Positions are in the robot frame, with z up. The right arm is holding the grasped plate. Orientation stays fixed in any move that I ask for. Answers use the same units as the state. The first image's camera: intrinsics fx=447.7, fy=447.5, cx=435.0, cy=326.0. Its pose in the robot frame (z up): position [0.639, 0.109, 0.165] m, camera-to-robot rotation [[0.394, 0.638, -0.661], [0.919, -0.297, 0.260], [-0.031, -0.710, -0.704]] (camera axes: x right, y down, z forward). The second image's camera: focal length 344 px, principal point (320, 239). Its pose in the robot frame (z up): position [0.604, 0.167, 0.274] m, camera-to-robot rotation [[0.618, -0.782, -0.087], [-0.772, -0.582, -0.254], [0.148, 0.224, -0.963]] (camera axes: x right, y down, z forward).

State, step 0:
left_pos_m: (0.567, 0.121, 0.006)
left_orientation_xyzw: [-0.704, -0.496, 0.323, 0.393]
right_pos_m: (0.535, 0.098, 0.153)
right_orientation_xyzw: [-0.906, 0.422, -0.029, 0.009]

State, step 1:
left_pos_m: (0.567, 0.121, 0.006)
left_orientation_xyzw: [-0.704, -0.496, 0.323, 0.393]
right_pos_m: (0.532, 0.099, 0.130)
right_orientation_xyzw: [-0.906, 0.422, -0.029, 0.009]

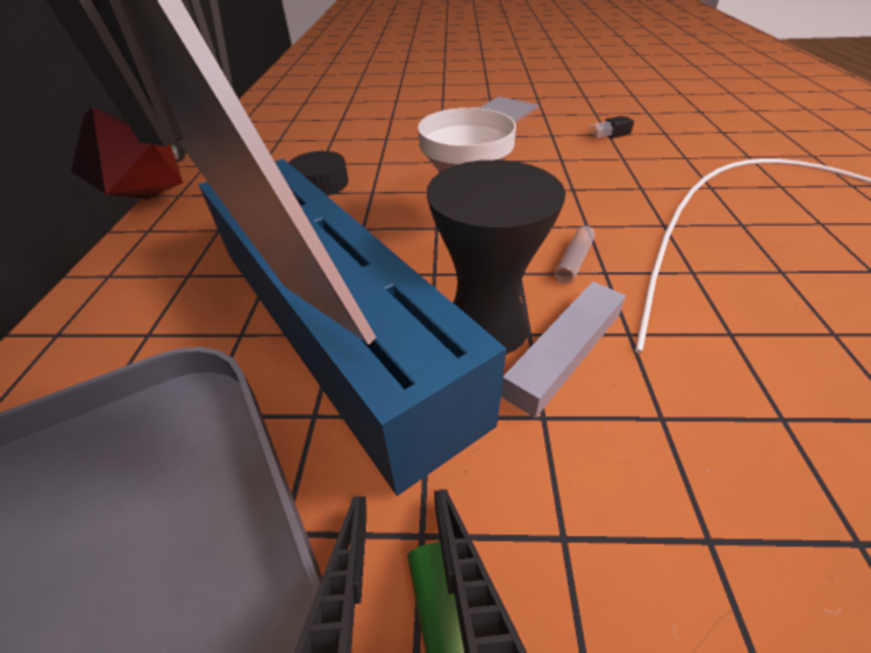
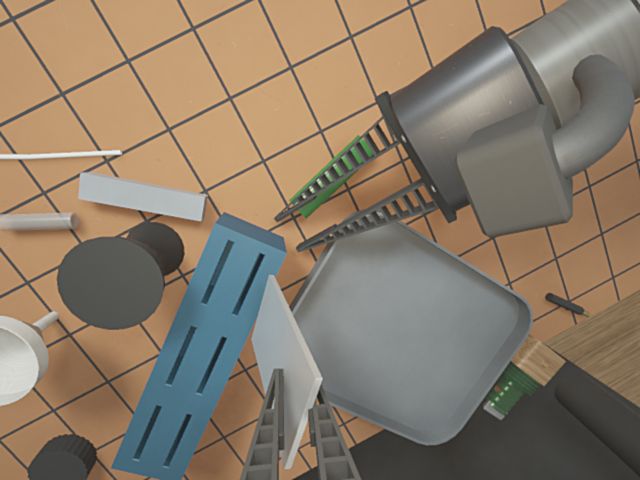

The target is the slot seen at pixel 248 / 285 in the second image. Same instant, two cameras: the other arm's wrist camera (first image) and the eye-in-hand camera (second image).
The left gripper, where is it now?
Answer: (0.567, 0.121, 0.006)

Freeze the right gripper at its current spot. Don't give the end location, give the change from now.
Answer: (0.000, 0.000, 0.000)

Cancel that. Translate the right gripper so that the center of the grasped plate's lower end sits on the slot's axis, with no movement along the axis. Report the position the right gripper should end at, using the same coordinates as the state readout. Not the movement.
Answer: (0.532, 0.111, 0.130)

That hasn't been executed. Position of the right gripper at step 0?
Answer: (0.535, 0.098, 0.153)
